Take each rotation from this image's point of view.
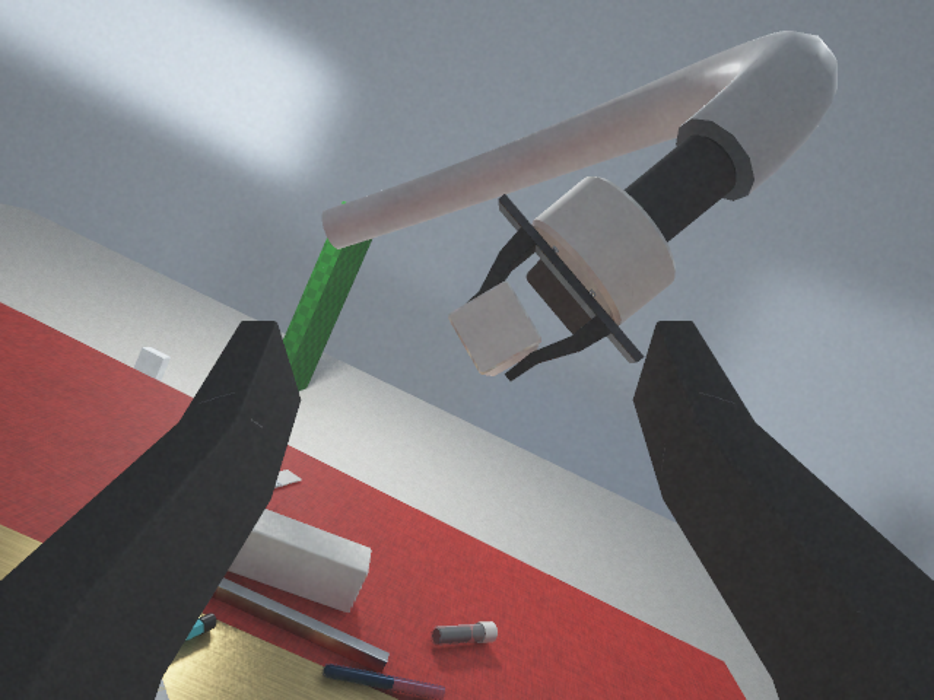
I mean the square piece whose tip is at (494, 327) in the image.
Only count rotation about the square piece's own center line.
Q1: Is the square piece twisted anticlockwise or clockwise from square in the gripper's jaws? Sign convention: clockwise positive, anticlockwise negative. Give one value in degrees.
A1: 9
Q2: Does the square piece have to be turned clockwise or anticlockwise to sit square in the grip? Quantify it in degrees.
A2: 9° anticlockwise
